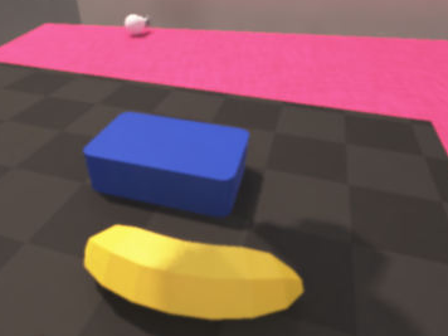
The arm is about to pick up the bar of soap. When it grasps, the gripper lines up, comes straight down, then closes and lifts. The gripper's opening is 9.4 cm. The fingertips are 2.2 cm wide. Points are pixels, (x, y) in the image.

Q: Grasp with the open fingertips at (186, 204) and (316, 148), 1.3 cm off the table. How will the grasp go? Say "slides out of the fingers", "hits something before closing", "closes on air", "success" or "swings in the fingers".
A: slides out of the fingers
